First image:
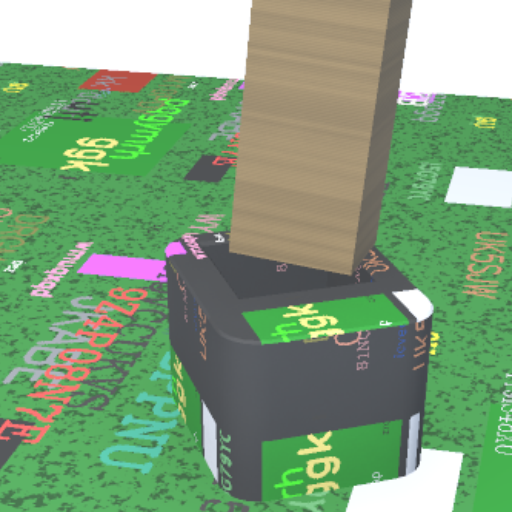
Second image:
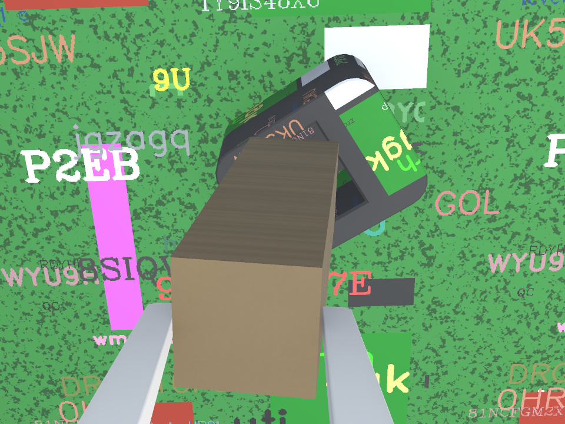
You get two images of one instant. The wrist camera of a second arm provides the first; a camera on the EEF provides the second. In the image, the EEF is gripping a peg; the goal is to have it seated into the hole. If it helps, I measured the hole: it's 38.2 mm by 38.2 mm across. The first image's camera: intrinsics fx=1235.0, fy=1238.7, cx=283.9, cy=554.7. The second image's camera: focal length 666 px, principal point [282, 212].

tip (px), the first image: [304, 247]

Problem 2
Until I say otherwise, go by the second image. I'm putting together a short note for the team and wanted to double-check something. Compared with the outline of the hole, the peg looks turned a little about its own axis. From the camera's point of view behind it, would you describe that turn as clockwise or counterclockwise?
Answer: Clockwise

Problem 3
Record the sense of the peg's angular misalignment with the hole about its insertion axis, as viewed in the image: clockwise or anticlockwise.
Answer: clockwise

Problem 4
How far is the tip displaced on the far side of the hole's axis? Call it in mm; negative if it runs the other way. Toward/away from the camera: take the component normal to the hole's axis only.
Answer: -4.3

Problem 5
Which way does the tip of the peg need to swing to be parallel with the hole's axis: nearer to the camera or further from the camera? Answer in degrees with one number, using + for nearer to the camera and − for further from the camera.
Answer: 5
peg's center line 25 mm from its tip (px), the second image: [286, 202]
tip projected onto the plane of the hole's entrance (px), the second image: [293, 178]
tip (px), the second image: [293, 181]
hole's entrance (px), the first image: [287, 260]

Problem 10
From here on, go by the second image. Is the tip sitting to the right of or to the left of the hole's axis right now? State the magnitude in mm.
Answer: 2.3 mm left

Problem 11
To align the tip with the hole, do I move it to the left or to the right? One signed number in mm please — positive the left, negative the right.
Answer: -2.3
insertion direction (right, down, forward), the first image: [-0.01, 0.81, 0.59]
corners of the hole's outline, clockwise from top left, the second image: [232, 174], [315, 123], [365, 201], [284, 247]
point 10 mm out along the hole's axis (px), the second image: [300, 198]
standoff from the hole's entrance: 3.4 mm
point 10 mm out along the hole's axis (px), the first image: [288, 225]
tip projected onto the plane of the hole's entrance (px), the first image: [304, 258]
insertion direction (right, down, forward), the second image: [0.00, -0.41, 0.91]
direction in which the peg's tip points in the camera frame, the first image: [-0.11, 0.85, 0.51]
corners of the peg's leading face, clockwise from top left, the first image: [228, 251], [263, 221], [375, 242], [350, 275]

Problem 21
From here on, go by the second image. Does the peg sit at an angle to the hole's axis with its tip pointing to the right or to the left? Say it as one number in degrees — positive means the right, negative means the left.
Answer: 6

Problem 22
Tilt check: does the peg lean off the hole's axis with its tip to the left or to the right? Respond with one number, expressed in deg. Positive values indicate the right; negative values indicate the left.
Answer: 6
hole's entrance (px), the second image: [299, 188]
